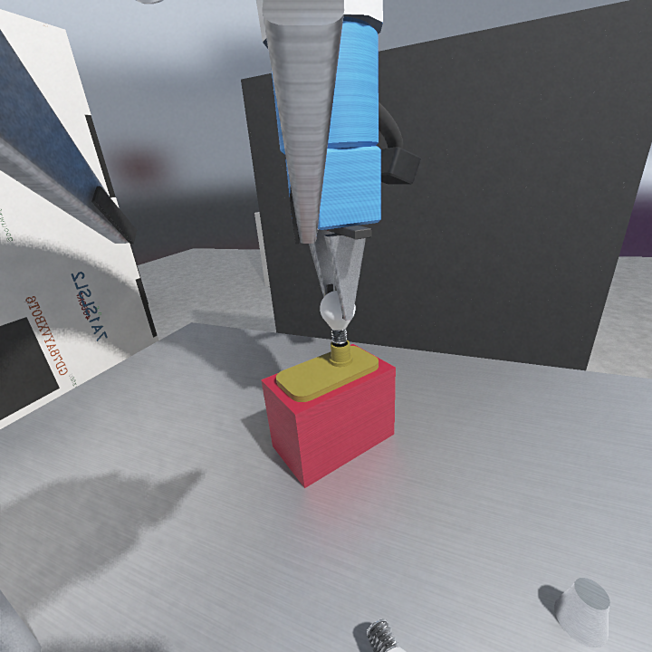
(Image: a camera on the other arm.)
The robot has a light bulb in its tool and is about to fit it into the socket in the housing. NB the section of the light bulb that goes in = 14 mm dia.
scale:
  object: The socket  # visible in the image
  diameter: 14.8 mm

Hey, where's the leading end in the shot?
(339, 340)

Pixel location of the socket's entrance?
(340, 343)

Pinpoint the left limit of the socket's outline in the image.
(332, 343)

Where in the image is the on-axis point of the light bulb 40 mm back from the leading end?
(337, 300)

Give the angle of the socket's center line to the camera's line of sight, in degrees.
62.7 deg

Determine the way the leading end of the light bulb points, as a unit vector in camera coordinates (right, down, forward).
[0.07, 0.91, 0.41]

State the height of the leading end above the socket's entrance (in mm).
2.9 mm

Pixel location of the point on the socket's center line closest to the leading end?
(339, 340)

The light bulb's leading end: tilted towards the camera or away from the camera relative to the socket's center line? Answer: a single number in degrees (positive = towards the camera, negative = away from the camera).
0.1

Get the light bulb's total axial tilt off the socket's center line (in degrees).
0.1 deg
